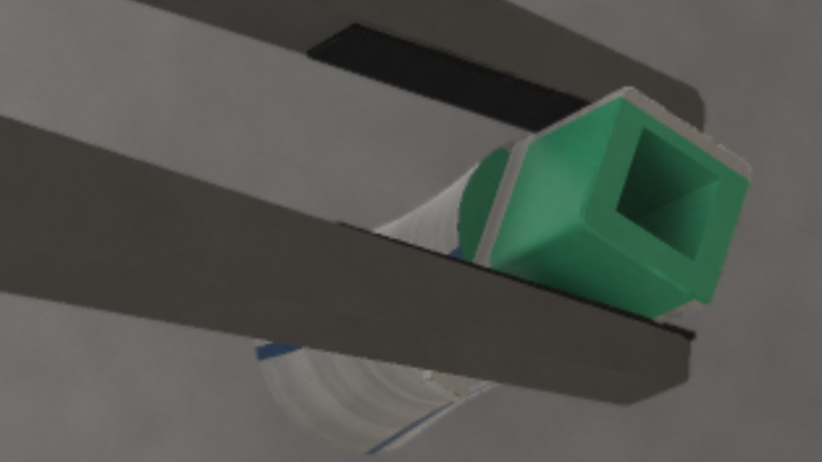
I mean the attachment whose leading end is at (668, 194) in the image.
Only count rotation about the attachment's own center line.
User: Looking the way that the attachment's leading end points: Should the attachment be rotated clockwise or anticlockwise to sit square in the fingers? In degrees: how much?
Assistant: clockwise, 15 deg
